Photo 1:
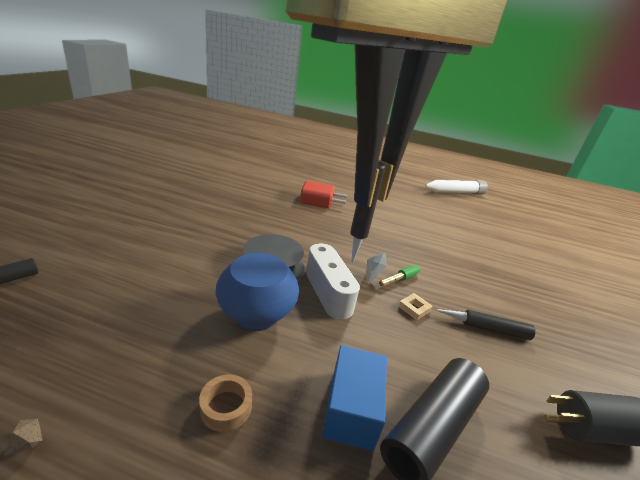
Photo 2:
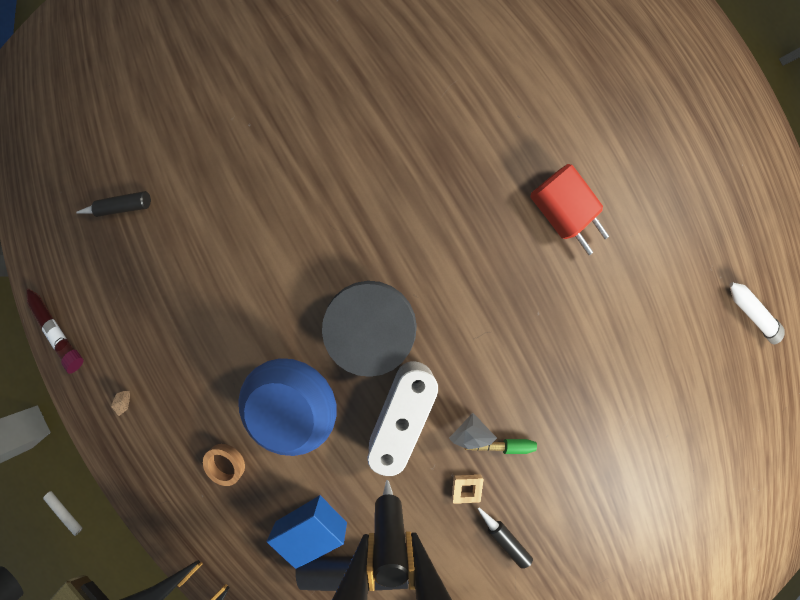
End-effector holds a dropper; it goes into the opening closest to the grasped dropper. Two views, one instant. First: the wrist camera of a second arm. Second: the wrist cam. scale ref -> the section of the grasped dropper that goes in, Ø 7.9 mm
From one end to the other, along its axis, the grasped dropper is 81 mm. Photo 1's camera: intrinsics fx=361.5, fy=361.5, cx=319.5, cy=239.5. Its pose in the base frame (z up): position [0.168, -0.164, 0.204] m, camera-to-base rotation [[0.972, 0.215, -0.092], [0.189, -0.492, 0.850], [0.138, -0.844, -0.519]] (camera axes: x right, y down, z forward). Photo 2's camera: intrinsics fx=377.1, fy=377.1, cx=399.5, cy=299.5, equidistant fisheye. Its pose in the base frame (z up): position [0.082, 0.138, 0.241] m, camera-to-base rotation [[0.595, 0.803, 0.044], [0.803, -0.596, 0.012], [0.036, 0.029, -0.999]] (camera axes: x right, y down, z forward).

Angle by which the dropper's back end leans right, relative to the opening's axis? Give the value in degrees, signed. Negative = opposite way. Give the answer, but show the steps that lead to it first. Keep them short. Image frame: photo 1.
Tip at [352, 262]
30 mm back along its center line: [360, 229]
If it were straight, that would be at [359, 229]
The difference has a component of 0.5 px right
At about 1.36 px/mm, that's 0.5 / 1.36 = 0.4 mm
Its back end leans asin(0.4 / 30) = 1° that way, so its tip points left
=> 1
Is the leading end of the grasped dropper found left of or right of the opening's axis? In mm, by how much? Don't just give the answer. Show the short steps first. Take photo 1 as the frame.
Tip at [352, 262], opening at [344, 284]
Gap along the axis ≈ 23.5 mm
Pushed straight in, it lands at [346, 285]
Its miss has a component of 2.7 px right
Scale that way ≈ 1.23 px/mm
Offset = 2.7 / 1.23 = 2.2 mm
=> 2.2 mm right
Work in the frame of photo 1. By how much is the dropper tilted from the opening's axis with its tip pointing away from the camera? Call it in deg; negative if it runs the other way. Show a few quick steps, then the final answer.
Tip at [352, 262]
30 mm back along its center line: [360, 229]
If it were straight, that would be at [359, 229]
The difference has a component of 0.1 px away from the camera
At about 0.64 px/mm, that's 0.1 / 0.64 = 0.2 mm
Its back end leans asin(0.2 / 30) = 0° that way
=> 0
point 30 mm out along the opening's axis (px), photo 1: [351, 253]
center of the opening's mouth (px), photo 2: [386, 460]
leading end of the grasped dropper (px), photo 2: [387, 481]
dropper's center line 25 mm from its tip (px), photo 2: [388, 504]
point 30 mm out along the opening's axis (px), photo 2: [387, 482]
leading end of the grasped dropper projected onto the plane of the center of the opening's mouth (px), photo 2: [387, 463]
